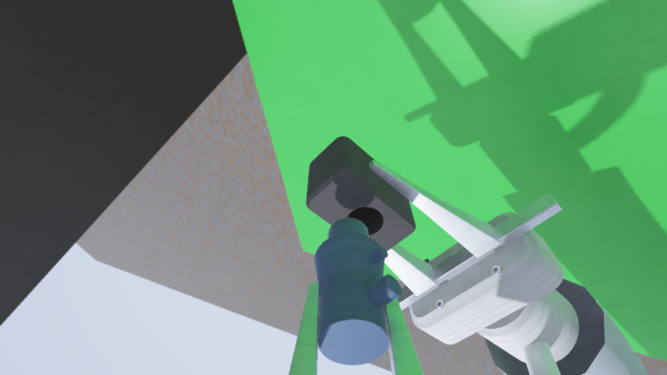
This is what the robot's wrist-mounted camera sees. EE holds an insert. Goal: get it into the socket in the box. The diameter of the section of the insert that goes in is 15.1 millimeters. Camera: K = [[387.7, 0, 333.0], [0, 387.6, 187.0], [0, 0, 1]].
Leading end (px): (348, 233)
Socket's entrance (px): (364, 221)
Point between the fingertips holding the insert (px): (350, 286)
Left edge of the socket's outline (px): (346, 223)
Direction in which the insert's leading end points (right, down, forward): [0.00, -0.52, 0.86]
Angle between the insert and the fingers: 3.1°
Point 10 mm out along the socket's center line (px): (366, 238)
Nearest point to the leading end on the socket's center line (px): (367, 243)
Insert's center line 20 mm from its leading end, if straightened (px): (350, 273)
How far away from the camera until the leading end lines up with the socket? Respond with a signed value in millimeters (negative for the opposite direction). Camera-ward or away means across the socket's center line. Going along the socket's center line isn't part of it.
5.7
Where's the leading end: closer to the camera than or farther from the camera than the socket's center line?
Closer
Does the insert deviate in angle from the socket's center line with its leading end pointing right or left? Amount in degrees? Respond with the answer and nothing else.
0.2° right
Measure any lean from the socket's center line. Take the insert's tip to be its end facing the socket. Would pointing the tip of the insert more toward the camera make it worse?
No
